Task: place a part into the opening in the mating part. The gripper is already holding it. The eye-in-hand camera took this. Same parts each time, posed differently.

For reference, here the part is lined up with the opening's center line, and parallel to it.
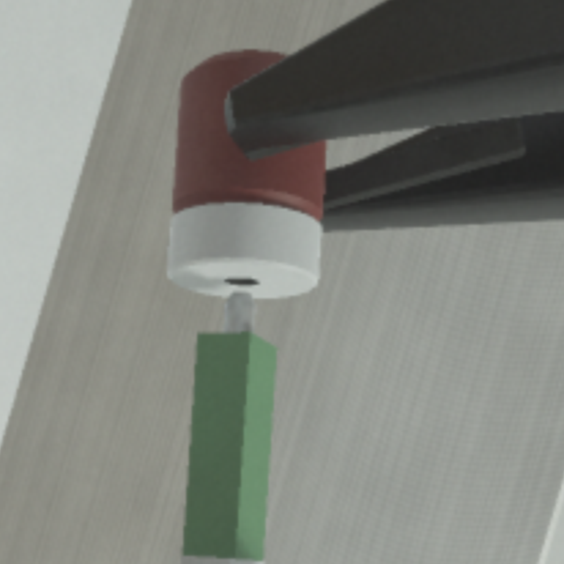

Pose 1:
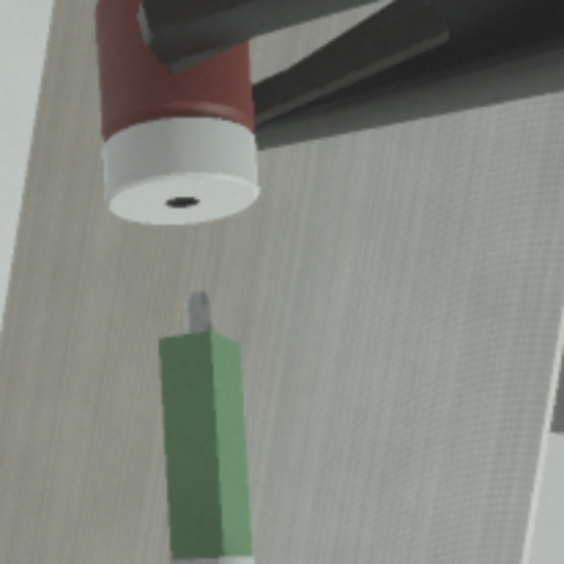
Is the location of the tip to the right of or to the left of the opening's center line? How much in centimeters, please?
0.11 cm right

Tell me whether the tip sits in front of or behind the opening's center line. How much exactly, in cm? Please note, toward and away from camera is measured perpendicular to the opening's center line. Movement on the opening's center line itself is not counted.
0.23 cm behind

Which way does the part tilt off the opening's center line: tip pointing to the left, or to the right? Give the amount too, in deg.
0°

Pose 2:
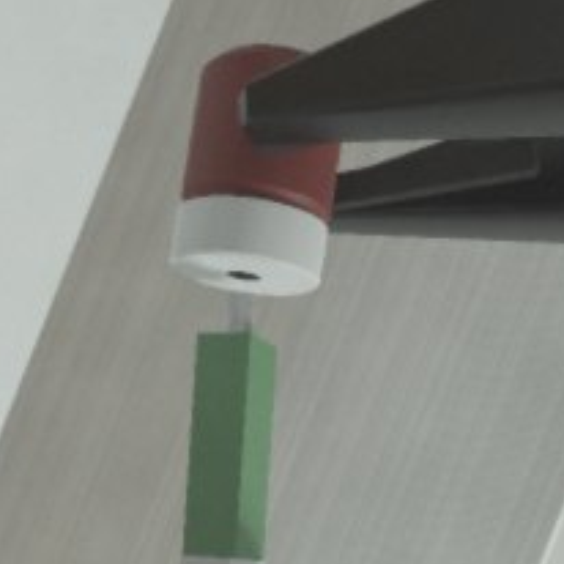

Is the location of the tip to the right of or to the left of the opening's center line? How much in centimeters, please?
0.00 cm

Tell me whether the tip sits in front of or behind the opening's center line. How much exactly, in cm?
0.00 cm

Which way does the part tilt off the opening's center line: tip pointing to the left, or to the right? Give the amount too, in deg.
5° left

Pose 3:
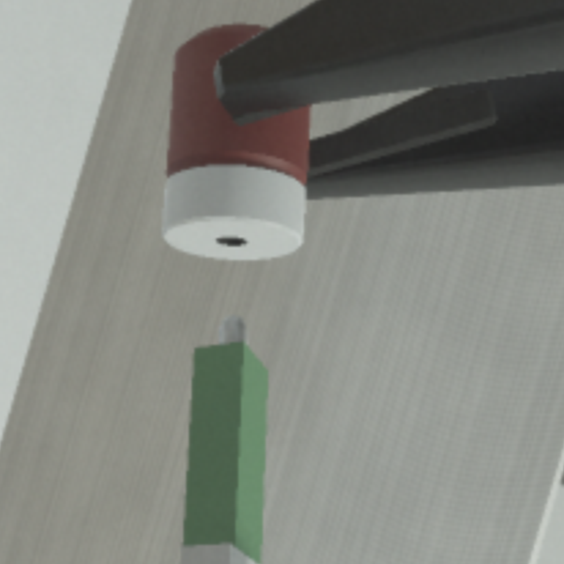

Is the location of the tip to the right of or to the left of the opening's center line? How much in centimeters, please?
0.09 cm right

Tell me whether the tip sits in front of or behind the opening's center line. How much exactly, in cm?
0.15 cm behind

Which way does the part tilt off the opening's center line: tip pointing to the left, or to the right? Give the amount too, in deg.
1° left

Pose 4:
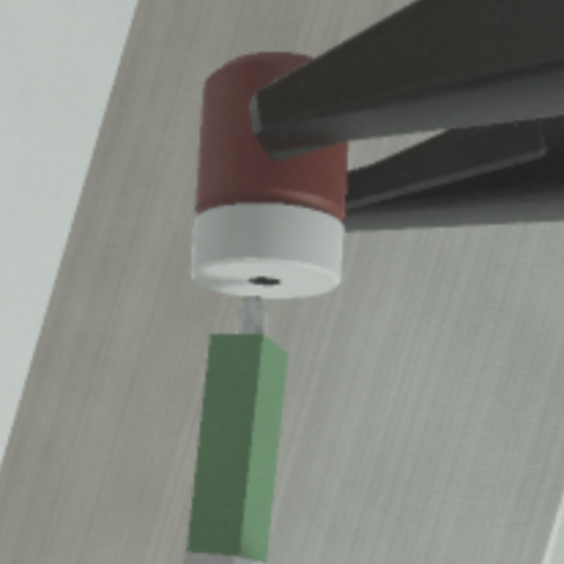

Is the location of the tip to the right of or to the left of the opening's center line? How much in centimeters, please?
0.10 cm left

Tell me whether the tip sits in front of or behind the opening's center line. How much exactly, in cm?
0.05 cm behind

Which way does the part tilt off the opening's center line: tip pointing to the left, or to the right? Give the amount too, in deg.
2° right

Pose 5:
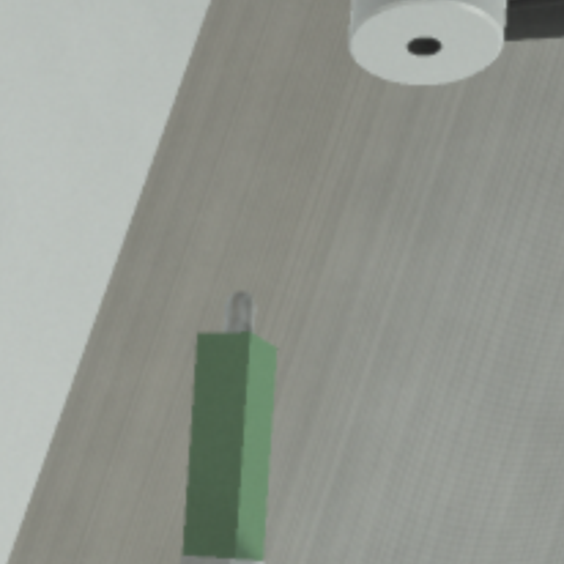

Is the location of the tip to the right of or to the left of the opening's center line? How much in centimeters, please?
1.81 cm left

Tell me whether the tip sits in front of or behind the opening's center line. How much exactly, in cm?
0.31 cm behind

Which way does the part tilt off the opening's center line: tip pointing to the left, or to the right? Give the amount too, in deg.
2° left

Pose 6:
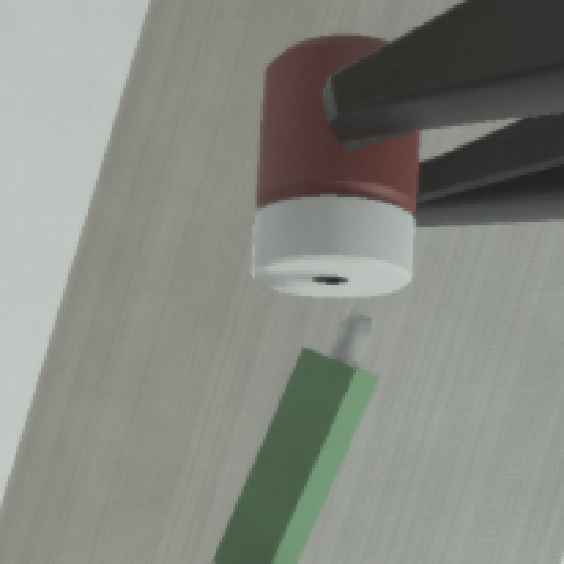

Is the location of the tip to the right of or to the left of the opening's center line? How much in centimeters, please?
0.37 cm right

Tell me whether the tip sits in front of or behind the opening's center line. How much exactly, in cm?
0.18 cm in front

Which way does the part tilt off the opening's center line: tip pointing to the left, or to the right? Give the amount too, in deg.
20° right

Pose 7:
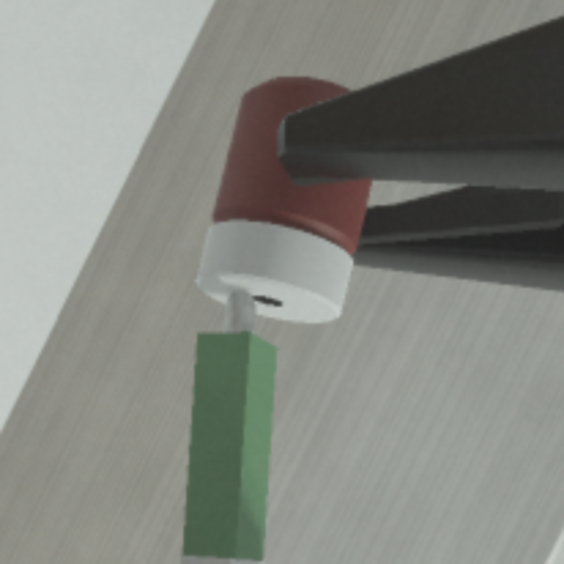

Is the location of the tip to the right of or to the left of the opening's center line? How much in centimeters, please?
0.31 cm left

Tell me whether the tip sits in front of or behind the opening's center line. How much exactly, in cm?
0.26 cm in front

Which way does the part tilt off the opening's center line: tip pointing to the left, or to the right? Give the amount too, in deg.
10° left
